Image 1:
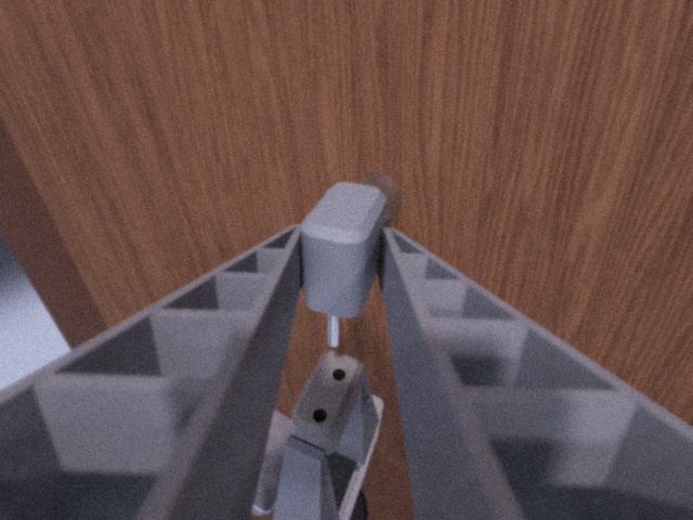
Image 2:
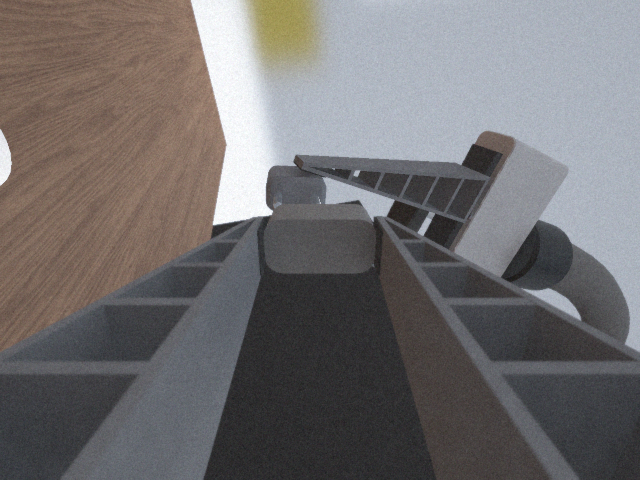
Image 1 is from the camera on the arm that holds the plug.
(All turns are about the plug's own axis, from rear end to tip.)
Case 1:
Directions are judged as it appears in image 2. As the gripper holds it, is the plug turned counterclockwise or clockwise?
counterclockwise
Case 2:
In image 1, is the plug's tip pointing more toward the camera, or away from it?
away
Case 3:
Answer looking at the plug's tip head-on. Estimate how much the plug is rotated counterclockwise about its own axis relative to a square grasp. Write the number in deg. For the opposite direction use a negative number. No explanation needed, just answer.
17.4
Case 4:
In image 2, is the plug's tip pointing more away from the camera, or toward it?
toward
